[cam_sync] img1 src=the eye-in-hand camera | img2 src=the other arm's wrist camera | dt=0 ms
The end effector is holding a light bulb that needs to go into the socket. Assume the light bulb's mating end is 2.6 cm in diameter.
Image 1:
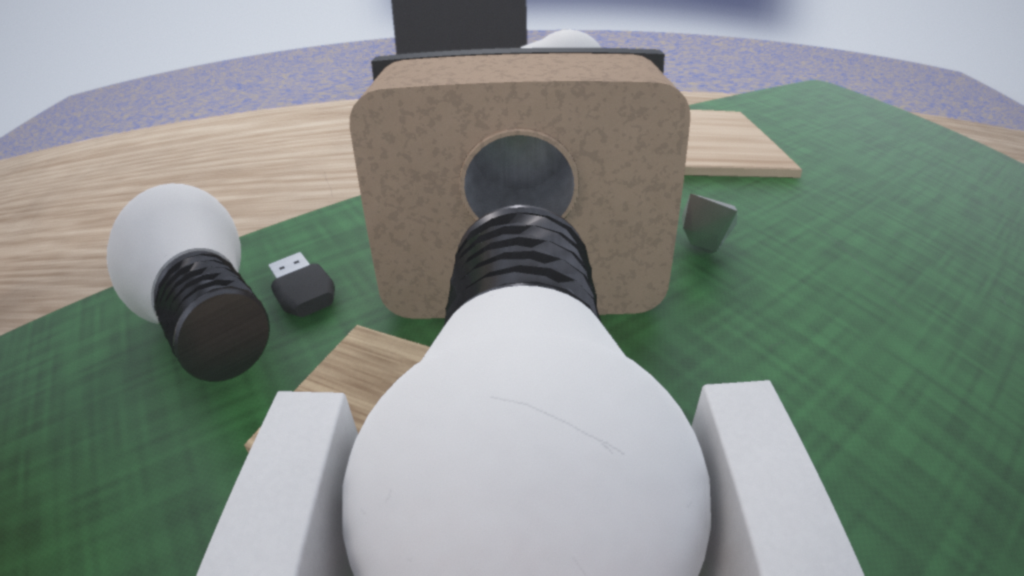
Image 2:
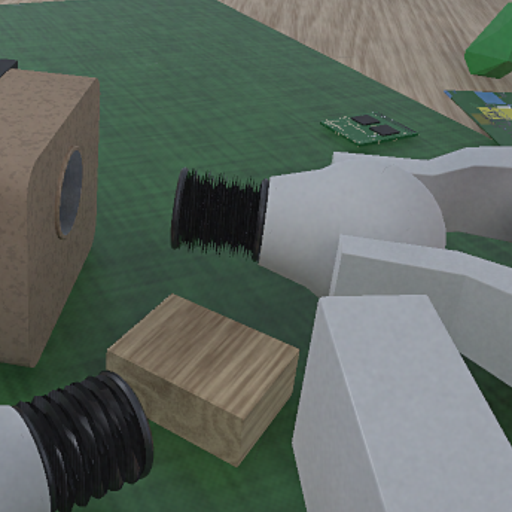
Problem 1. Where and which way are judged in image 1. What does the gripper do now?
It's lined up and straight, so slide it straight in.
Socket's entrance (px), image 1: [519, 186]
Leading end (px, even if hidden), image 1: [521, 261]
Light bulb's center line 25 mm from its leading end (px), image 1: [523, 349]
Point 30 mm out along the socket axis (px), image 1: [520, 252]
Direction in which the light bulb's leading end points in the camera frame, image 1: [0.00, -0.59, 0.81]
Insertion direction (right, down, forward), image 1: [0.00, -0.58, 0.81]
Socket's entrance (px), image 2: [71, 192]
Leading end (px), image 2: [176, 207]
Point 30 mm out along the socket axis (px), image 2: [167, 206]
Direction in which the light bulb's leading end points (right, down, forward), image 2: [-0.97, -0.13, 0.19]
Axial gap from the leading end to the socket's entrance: 32.8 mm
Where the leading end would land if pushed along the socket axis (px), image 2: [71, 193]
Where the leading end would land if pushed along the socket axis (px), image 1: [519, 187]
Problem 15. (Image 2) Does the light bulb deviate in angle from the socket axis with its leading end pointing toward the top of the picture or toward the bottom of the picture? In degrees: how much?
0 degrees
